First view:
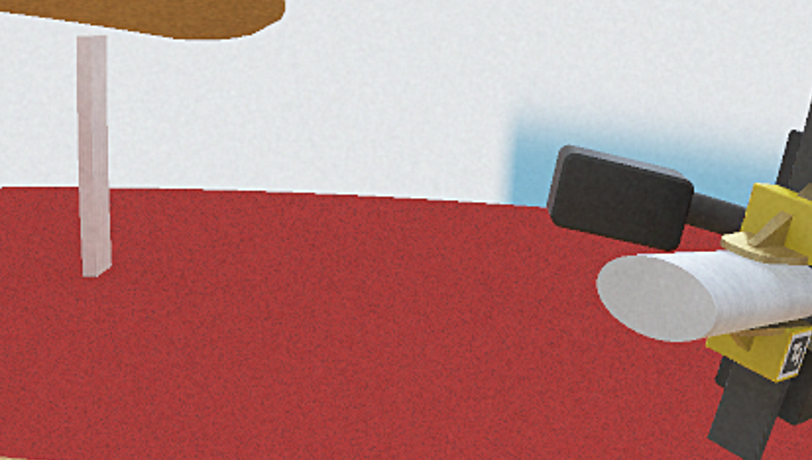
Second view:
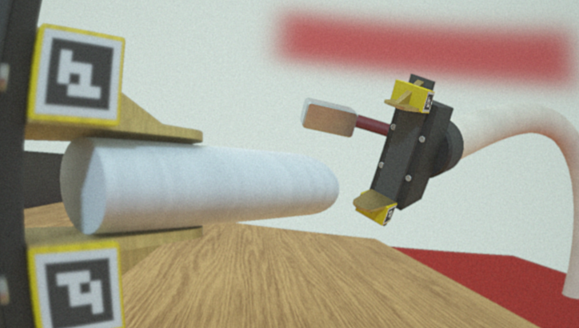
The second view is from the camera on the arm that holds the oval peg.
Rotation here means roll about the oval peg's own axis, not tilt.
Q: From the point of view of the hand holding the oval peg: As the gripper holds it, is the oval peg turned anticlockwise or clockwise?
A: Clockwise
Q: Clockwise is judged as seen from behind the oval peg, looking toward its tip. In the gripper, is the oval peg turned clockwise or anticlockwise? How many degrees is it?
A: 7 degrees clockwise
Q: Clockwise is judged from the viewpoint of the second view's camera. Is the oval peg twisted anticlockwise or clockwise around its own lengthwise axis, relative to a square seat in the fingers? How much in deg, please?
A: 7 degrees clockwise
